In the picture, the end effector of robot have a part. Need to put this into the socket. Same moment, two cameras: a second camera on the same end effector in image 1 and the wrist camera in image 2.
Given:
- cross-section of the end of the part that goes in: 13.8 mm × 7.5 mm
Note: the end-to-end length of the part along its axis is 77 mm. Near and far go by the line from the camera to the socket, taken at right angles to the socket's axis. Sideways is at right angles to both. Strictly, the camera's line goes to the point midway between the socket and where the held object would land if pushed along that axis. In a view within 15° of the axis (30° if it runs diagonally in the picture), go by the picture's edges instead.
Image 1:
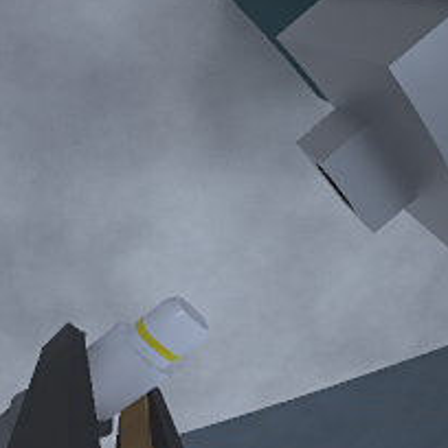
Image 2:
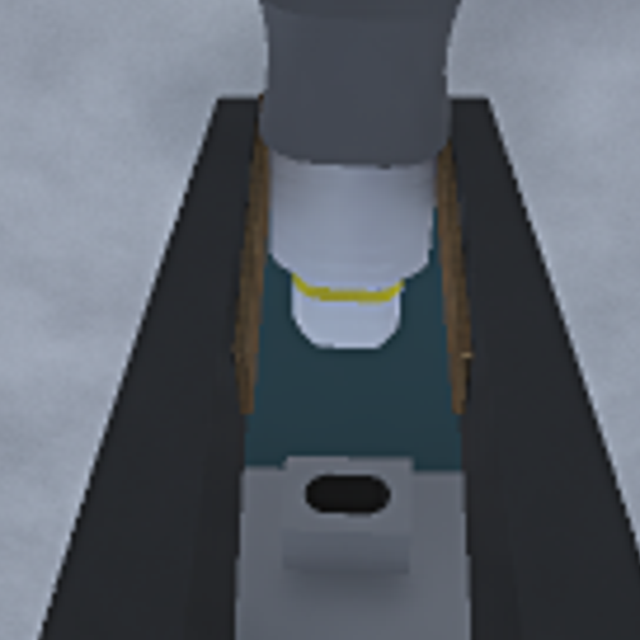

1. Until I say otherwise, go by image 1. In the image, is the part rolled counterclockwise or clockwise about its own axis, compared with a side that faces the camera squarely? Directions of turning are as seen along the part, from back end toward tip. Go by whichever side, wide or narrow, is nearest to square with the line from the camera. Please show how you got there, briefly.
Across its tip, its midline runs from (177, 299) to (207, 326)
Square to the camera, that would run from (178, 294) to (207, 331)
So it's rolled about 34° clockwise
So: Clockwise
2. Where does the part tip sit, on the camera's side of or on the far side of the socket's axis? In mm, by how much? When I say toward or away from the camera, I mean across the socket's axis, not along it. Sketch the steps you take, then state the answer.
Image 1: tip at (193, 312), socket at (335, 187)
Image 2: tip at (346, 331), socket at (347, 494)
Let g be the gap along the axis, d the offset away from image 1's camera, and s the offset downward in image 1
s ≈ 0.9 mm
In image 1 it looks 42.7 mm out along the axis: 1.0 g + 0.09 d = 42.7
In image 2 it looks 21.9 mm out along the axis: 0.55 g + 0.73 d - 0.41 s = 21.9
Solving: g = 42.9 mm, d = -1.8 mm
So: Camera's side, 1.8 mm
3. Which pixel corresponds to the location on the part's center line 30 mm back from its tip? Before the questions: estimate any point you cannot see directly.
(101, 382)
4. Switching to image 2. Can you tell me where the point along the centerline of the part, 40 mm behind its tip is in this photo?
(356, 84)
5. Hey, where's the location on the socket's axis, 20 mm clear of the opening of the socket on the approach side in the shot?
(346, 422)
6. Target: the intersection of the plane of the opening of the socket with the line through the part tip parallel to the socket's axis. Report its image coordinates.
(347, 503)
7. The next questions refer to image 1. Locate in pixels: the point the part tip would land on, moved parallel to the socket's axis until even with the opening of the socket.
(338, 189)
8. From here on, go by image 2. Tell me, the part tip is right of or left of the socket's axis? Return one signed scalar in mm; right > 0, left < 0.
0.0
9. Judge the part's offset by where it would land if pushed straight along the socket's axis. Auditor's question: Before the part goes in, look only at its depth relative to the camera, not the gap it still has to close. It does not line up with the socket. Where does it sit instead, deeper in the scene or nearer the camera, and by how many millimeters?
Nearer the camera, 1.9 mm
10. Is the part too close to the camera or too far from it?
Too close
